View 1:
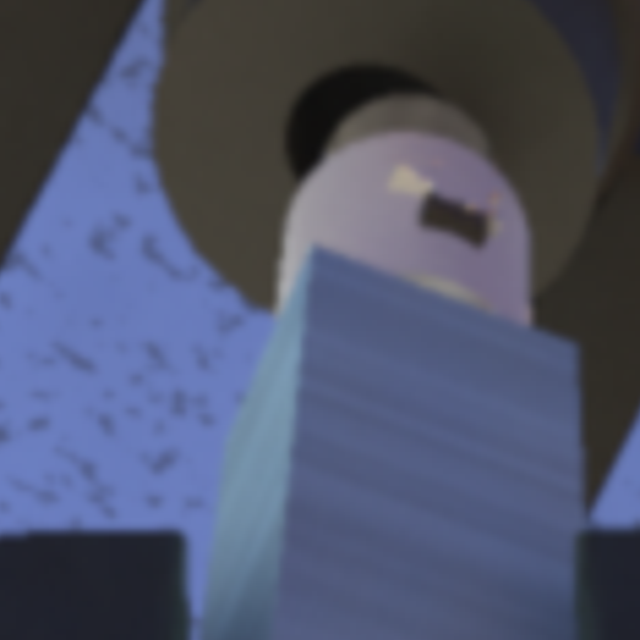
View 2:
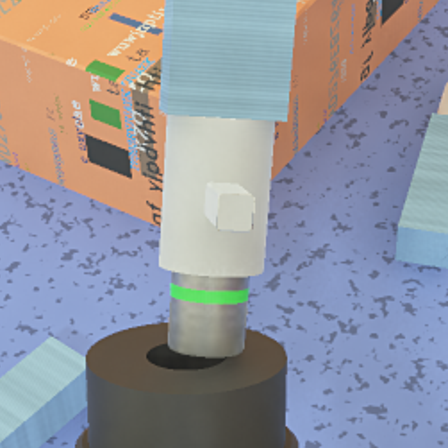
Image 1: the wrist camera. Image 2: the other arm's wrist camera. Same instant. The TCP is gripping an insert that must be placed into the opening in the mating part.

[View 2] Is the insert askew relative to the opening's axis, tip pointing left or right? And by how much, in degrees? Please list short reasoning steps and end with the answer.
Tip at (205, 348)
30 mm back along its center line: (226, 37)
If it were straight, that would be at (205, 40)
The difference has a component of 21.7 px right
At about 10.75 px/mm, that's 21.7 / 10.75 = 2.0 mm
Its tail end leans asin(2.0 / 30) = 4° that way, so its tip points left
Answer: 4° left
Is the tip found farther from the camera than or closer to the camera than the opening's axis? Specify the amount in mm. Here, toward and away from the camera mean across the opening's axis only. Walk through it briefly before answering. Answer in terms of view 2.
View 2: tip at (205, 348), opening at (186, 355)
View 1: tip at (409, 174), opening at (373, 146)
Let g be the gap along the axis, d the offset away from view 2's camera, and s the offset to the right in view 2
s ≈ 2.0 mm
In view 2 it looks 0.7 mm out along the axis: 0.93 g + 0.36 d = 0.7
In view 1 it looks 0.7 mm out along the axis: 0.47 g - 0.87 d + 0.17 s = 0.7
Solving: g = 0.8 mm, d = 0.0 mm
Answer: 0.0 mm
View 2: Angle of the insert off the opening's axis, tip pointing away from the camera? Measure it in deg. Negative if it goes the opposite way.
-8
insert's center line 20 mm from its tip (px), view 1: (401, 362)
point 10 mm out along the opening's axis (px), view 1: (338, 251)
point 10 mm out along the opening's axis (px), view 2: (185, 259)
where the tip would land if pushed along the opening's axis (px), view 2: (205, 355)
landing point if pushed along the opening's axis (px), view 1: (412, 167)
